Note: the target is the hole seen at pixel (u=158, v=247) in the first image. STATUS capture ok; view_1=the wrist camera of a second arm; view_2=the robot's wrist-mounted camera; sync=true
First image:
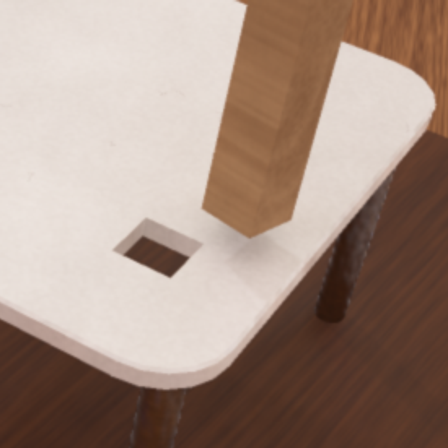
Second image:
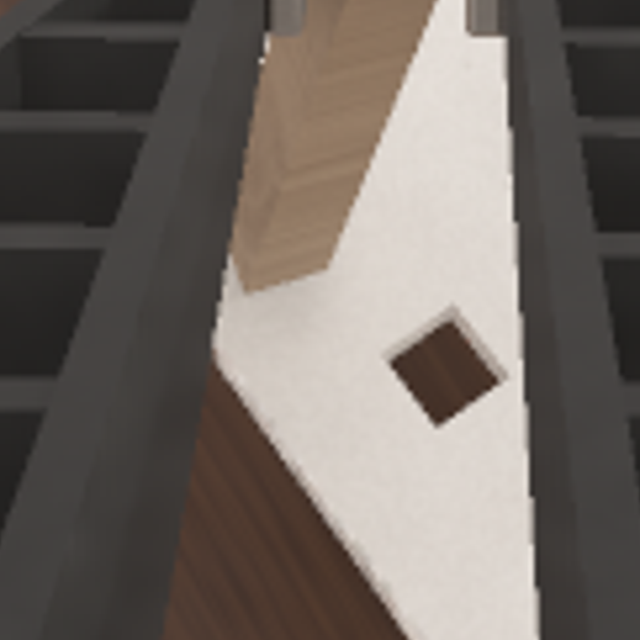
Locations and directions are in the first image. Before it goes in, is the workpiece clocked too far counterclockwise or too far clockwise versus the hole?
clockwise
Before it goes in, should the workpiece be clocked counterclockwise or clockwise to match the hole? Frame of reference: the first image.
counterclockwise
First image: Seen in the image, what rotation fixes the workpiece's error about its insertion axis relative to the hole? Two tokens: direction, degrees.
anticlockwise 15.4
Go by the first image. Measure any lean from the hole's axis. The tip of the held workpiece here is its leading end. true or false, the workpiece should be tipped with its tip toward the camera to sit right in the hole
false
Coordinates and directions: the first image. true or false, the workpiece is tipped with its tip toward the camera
true
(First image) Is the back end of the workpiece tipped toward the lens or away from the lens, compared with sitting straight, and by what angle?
Away from the lens, 6.8°
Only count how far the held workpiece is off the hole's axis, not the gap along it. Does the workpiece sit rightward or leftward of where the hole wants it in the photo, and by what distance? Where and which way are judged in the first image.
Rightward, 9.1 mm
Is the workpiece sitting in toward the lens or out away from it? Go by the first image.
out
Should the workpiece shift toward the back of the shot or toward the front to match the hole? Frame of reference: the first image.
Toward the front
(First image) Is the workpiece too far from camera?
Yes
